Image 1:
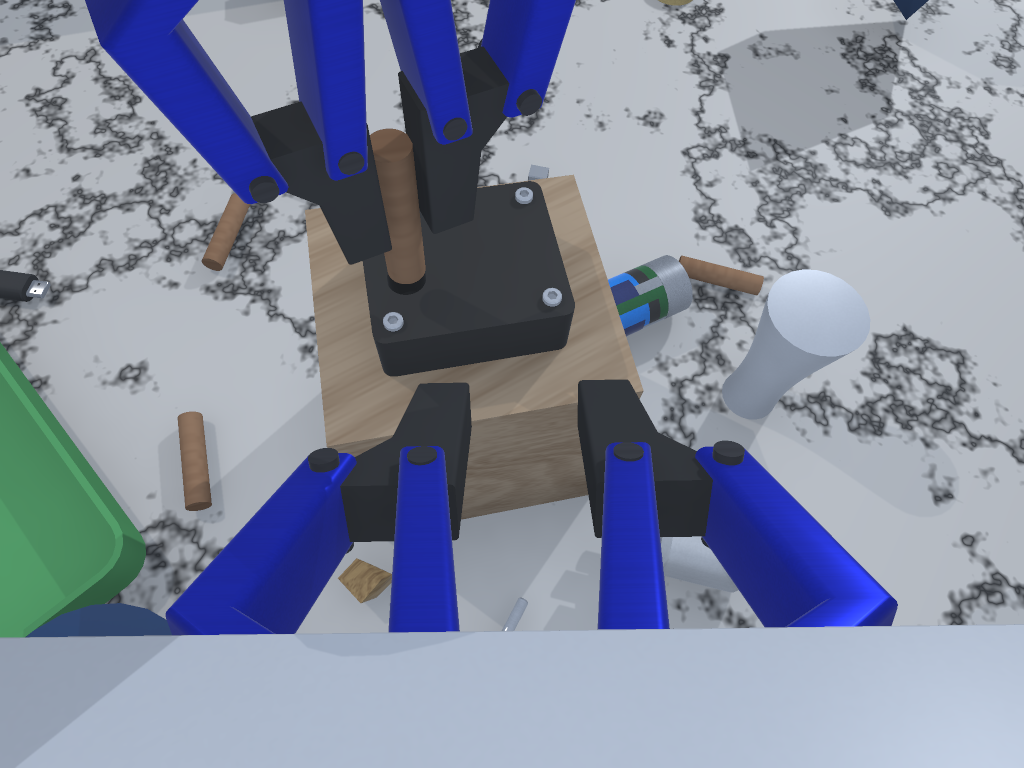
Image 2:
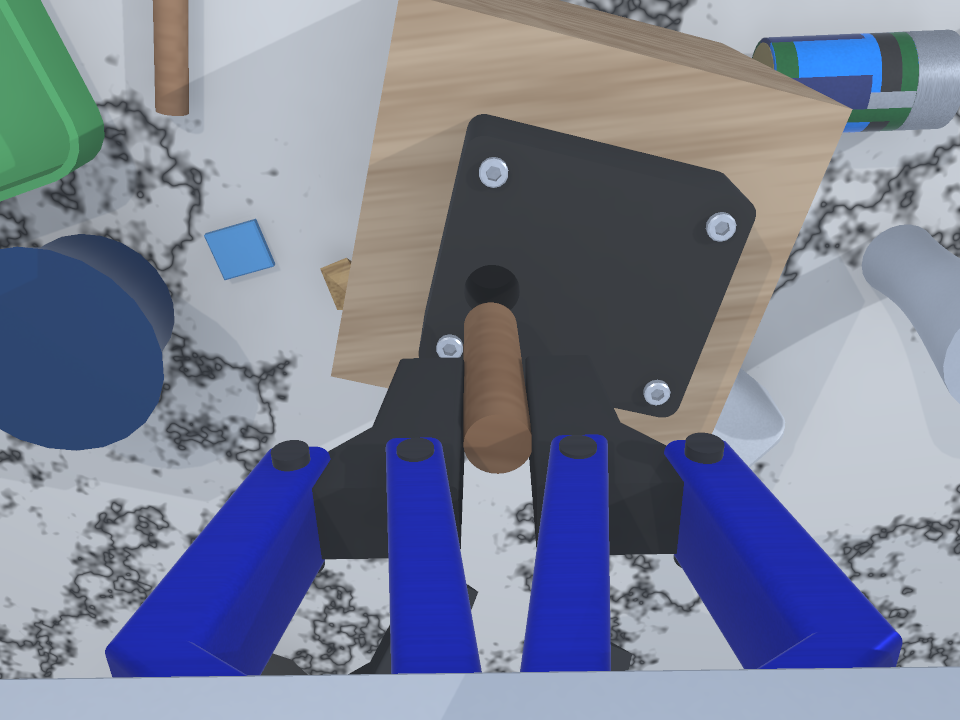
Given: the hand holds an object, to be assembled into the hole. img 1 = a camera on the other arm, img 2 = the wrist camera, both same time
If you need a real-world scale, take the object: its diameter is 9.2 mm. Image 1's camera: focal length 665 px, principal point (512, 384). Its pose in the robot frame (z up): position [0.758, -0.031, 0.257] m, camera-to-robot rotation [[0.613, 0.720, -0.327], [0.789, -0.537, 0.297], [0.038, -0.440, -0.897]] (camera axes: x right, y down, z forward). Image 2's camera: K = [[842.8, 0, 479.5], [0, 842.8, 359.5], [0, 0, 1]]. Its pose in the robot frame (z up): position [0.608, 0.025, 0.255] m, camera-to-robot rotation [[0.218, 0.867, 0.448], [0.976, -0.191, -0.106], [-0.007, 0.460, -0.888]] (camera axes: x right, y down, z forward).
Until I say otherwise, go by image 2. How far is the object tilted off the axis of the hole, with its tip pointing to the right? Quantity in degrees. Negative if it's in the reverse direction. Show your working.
Tip at (490, 327)
30 mm back along its center line: (496, 412)
If it were straight, that would be at (491, 416)
The difference has a component of 4.9 px to the right
At about 7.04 px/mm, that's 4.9 / 7.04 = 0.7 mm
Its rear end leans asin(0.7 / 30) = 1° that way, so its tip points to the left
Final answer: -1
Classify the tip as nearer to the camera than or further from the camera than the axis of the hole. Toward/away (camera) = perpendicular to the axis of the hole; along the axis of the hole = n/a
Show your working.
Image 2: tip at (490, 327), hole at (491, 291)
Image 1: tip at (406, 268), hole at (406, 278)
Let g be the gap along the axis, d the offset away from image 2's camera, and s the offset to the right in image 2
s ≈ -0.4 mm
In image 2 it looks 6.2 mm out along the axis: 0.39 g + 0.92 d = 6.2
In image 1 it looks 2.3 mm out along the axis: 0.58 g - 0.79 d + 0.2 s = 2.3
Solving: g = 8.4 mm, d = 3.2 mm
Final answer: further
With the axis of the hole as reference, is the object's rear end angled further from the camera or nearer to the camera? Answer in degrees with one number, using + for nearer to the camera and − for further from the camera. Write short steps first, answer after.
If it were straight, the object would be seen about 25° from end-on
It's seen about 24° from end-on
Its rear end leans 25 - 24 = 1° nearer to the camera, so its tip points further from the camera
Final answer: 1
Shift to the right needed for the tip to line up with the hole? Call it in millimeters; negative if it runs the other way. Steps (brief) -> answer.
Tip at (490, 327), hole at (491, 291)
Gap along the axis ≈ 8.4 mm
Pushed straight in, it lands at (490, 307)
Its miss has a component of 2.0 px to the left
Scale that way ≈ 5.5 px/mm
Offset = 2.0 / 5.5 = 0.4 mm
Final answer: 0.4
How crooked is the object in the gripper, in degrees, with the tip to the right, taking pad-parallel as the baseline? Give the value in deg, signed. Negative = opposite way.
-1
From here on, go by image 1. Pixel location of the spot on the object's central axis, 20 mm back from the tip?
(398, 211)
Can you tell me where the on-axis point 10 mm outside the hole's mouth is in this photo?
(402, 254)
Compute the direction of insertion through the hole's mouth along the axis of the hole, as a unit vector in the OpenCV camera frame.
[-0.04, 0.44, 0.90]
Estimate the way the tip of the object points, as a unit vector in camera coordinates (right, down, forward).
[-0.05, 0.47, 0.88]
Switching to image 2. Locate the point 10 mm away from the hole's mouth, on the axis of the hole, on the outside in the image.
(492, 313)
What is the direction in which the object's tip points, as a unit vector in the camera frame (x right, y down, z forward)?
[-0.02, -0.44, 0.90]
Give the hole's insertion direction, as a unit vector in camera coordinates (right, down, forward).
[0.01, -0.46, 0.89]
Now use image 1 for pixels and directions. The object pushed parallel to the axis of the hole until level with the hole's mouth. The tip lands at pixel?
(410, 288)
